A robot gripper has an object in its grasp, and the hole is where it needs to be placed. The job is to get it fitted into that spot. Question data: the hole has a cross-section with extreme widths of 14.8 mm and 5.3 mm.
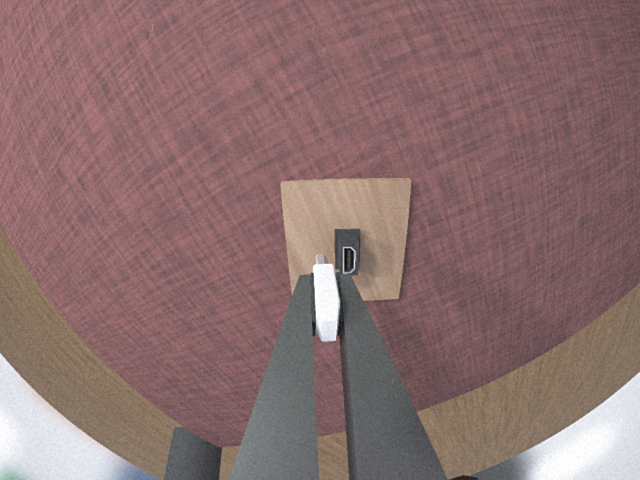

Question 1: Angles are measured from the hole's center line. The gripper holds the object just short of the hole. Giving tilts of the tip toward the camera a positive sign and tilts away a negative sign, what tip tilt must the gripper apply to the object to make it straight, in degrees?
-4°
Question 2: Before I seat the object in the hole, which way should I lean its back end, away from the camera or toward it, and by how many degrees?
Toward the camera, by 4 degrees.
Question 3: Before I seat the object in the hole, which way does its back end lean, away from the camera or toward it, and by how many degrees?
Away from the camera, by 4 degrees.
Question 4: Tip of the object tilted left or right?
Left
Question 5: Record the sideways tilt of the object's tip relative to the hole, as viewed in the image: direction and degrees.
Left, 3°
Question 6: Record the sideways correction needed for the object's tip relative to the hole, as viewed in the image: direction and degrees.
Right, 3°
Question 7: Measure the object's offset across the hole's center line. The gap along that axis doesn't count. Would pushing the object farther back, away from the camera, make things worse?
No
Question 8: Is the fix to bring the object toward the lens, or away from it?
Away from the lens, 12.5 mm.
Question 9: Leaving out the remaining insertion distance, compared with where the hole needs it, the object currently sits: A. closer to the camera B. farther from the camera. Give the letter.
A
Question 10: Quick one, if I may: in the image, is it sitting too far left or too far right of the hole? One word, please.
left
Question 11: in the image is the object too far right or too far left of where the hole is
too far left
